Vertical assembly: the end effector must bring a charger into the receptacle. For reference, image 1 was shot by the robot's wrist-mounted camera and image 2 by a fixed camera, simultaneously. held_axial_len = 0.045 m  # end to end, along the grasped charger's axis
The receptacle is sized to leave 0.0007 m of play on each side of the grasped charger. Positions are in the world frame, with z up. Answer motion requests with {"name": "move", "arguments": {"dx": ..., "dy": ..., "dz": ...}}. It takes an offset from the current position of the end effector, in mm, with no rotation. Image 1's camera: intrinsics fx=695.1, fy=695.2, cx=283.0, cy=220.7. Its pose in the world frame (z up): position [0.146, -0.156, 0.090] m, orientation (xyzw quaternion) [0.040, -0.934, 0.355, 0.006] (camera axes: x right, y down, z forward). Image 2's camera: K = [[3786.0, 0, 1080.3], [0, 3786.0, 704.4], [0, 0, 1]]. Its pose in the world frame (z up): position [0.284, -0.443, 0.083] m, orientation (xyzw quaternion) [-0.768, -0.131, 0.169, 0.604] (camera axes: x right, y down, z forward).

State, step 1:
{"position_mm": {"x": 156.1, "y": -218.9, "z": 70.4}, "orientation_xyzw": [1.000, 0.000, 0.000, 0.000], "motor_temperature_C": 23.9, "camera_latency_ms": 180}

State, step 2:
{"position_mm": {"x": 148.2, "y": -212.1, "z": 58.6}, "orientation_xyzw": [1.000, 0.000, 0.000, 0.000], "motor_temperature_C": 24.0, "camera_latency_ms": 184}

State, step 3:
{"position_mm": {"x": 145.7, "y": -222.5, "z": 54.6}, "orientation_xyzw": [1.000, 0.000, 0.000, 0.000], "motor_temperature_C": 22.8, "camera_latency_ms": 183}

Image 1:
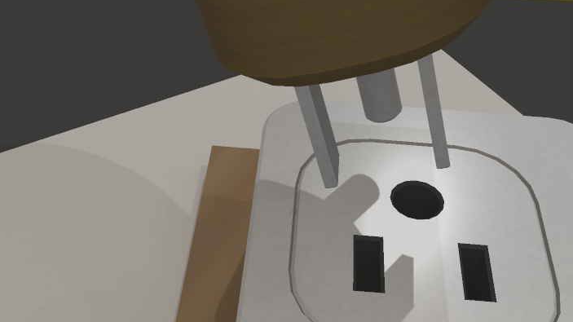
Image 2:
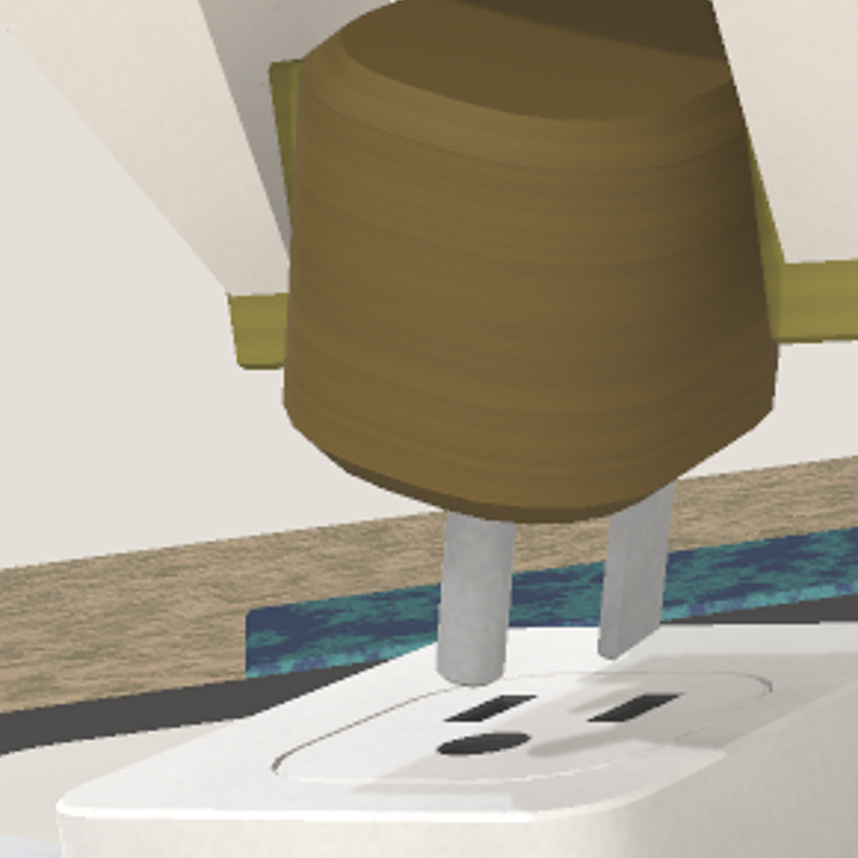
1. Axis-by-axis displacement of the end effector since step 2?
{"x": -2.5, "y": -10.4, "z": -4.0}

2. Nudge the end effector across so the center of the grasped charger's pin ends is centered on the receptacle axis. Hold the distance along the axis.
{"name": "move", "arguments": {"dx": -5.2, "dy": 8.0, "dz": 0.0}}

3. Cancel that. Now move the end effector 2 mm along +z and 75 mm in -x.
{"name": "move", "arguments": {"dx": -75.0, "dy": 0.0, "dz": 2.0}}
